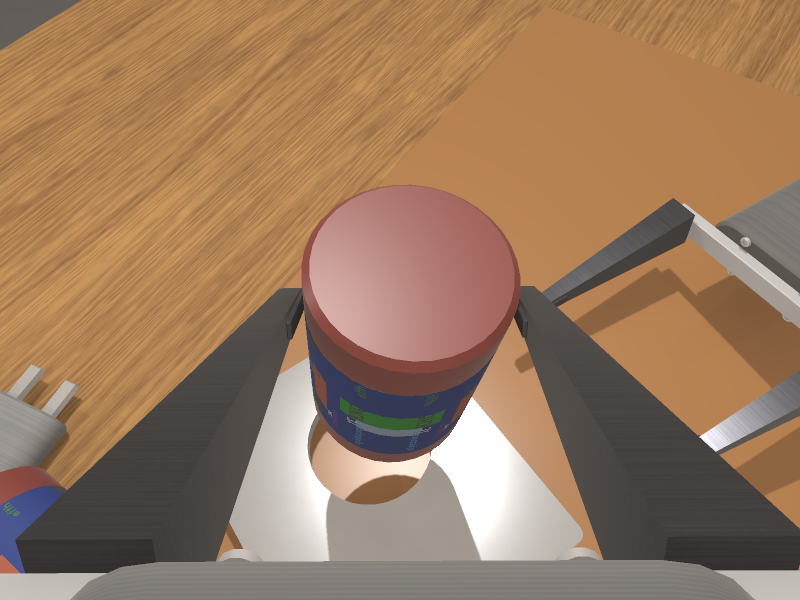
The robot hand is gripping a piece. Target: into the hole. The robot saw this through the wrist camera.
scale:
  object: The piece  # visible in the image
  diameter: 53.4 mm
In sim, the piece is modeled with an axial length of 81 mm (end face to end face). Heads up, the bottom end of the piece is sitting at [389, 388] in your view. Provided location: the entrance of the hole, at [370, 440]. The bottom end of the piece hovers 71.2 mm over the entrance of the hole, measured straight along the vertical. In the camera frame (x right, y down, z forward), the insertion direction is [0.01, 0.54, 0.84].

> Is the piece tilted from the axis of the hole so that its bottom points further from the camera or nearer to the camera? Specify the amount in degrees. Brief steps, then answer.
If it were straight, the piece would be seen about 24° from end-on
It's seen about 21° from end-on
Its back end leans 24 - 21 = 3° nearer to the camera, so its bottom points further from the camera
So: 3° further

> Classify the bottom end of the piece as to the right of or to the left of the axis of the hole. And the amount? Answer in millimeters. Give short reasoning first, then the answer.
Bottom at [389, 388], hole at [370, 440]
Gap along the axis ≈ 71.2 mm
Pushed straight in, it lands at [393, 453]
Its miss has a component of 22.1 px to the right
Scale that way ≈ 2.21 px/mm
Offset = 22.1 / 2.21 = 10.0 mm
So: 10.0 mm right

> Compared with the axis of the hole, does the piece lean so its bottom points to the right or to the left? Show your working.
Bottom at [389, 388]
50 mm back along its center line: [401, 324]
If it were straight, that would be at [384, 315]
The difference has a component of 16.3 px to the right
At about 3.52 px/mm, that's 16.3 / 3.52 = 4.6 mm
Its back end leans asin(4.6 / 50) = 5° that way, so its bottom points to the left
So: left

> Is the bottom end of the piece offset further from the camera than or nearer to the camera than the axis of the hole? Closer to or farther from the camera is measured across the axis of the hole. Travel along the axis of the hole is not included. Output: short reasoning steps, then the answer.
Bottom at [389, 388], hole at [370, 440]
Gap along the axis ≈ 71.2 mm
Pushed straight in, it lands at [393, 453]
Its miss has a component of 15.9 px nearer to the camera
Scale that way ≈ 2.14 px/mm
Offset = 15.9 / 2.14 = 7.4 mm
So: nearer

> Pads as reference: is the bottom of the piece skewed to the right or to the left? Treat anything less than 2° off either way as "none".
left

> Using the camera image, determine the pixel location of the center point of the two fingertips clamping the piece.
[406, 293]

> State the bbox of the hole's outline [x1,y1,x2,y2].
[308, 383, 432, 504]

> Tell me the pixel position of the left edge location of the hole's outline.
[307, 449]

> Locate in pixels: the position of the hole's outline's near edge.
[376, 504]

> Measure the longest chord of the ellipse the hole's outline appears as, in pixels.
125

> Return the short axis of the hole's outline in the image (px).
119

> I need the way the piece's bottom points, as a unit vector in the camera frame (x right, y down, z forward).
[-0.09, 0.48, 0.87]
